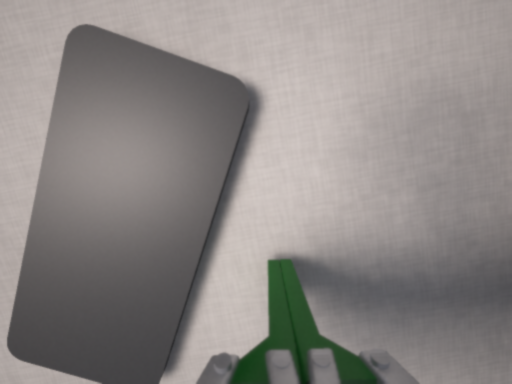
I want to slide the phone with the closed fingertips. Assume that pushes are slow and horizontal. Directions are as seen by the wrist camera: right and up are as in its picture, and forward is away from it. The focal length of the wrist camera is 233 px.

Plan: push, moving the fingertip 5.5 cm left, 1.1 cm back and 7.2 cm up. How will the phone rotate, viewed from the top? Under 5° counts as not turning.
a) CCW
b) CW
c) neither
a

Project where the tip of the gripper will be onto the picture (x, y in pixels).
[161, 127]

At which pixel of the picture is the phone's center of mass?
[123, 229]

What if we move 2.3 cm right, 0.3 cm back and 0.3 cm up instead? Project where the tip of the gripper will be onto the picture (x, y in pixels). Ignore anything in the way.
[327, 273]
